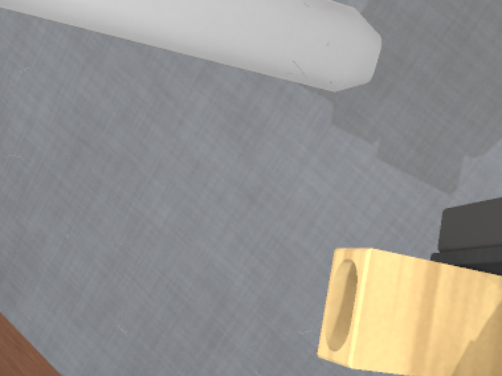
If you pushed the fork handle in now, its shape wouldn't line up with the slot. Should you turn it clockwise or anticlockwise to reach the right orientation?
Turn it anticlockwise.
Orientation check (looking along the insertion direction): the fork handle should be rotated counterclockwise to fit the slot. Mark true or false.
True
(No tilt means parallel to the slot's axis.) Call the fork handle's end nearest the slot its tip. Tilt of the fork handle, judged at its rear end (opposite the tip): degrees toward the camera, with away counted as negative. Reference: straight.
3°
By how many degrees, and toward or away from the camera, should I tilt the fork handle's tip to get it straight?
3 degrees, toward the camera.
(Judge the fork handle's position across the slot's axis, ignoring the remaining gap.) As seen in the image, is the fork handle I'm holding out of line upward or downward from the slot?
upward
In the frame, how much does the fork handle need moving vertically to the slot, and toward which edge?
30.6 mm, toward the bottom edge
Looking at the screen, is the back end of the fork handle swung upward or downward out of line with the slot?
downward
